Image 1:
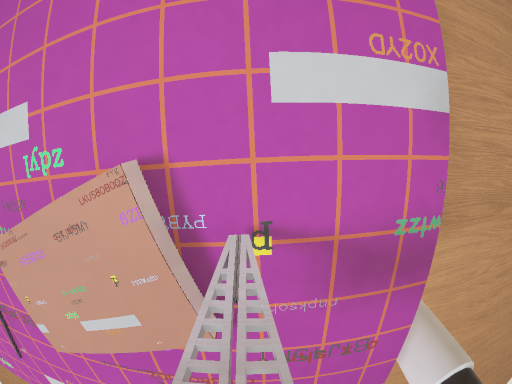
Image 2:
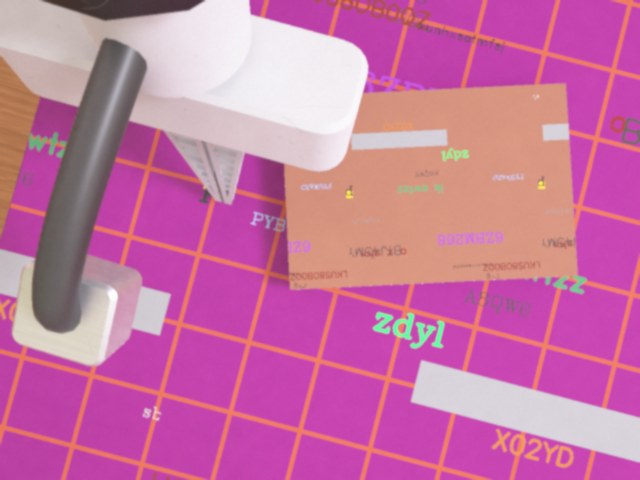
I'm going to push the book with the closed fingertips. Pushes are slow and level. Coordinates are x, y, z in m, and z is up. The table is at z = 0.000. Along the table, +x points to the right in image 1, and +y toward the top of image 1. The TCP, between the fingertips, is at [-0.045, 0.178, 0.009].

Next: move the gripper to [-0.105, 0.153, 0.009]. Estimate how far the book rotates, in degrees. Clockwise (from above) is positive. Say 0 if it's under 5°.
0
